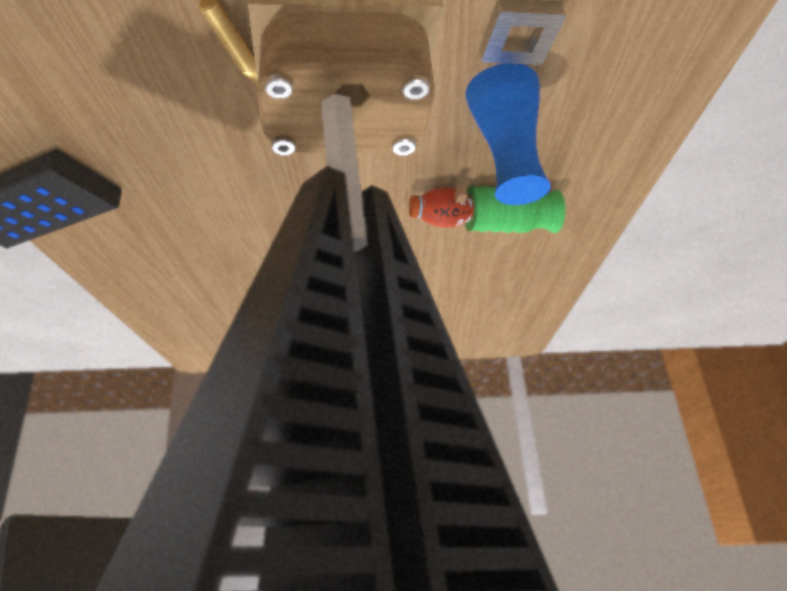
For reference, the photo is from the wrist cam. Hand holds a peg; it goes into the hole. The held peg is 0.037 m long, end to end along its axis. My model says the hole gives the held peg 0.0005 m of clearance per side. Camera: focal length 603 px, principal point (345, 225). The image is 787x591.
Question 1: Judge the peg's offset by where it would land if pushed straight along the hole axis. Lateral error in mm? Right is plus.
-4 mm
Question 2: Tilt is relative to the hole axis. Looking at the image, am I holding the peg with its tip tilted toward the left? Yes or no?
Yes
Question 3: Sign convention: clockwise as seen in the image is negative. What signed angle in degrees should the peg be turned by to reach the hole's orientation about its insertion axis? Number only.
21
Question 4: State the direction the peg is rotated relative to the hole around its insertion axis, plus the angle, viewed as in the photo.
clockwise, 21°
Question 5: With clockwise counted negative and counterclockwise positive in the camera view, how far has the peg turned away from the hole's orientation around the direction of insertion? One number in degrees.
-21°
